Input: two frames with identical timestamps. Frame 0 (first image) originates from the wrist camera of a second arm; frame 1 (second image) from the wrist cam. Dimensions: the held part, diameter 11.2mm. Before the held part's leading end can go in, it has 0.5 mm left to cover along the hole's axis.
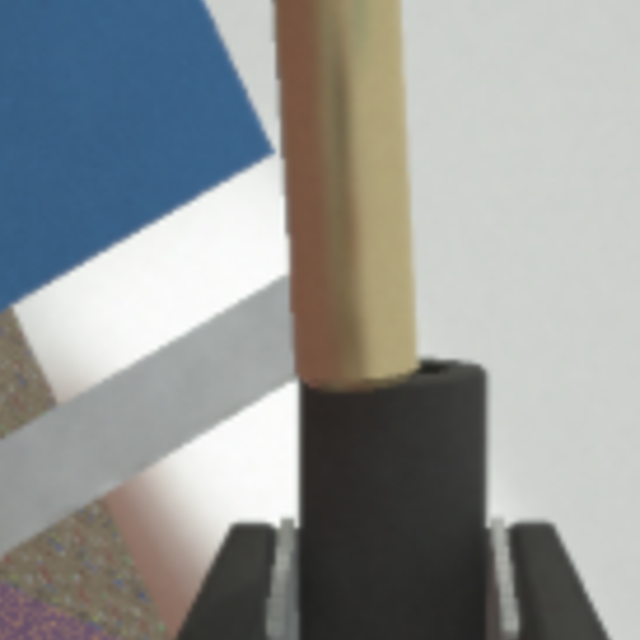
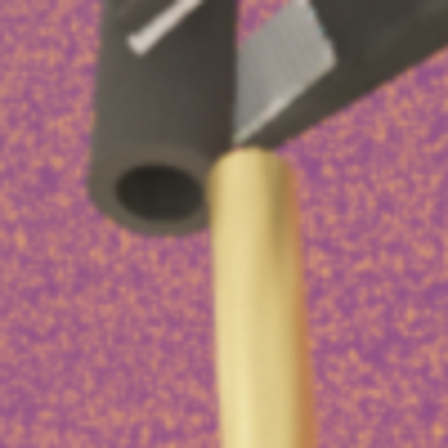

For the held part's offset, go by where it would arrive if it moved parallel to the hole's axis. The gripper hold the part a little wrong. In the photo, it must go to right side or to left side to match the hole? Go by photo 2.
Left side
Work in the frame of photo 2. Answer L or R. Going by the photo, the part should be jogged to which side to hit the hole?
L
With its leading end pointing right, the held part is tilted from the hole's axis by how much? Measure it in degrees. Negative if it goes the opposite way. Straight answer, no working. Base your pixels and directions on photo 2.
-4
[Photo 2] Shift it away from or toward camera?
Away
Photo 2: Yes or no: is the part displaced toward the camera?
Yes
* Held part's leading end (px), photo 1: (357, 380)
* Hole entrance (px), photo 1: (391, 367)
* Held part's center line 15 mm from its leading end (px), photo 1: (348, 213)
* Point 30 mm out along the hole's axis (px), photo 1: (391, 62)
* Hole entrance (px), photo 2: (159, 194)
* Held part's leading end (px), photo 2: (252, 174)
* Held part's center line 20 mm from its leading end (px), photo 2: (261, 308)
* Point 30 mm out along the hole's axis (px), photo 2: (147, 395)
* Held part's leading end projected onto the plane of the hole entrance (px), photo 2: (252, 171)
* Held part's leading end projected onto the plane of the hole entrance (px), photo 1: (357, 385)
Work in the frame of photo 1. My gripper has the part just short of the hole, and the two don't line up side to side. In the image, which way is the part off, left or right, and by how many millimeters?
Left, 3.2 mm
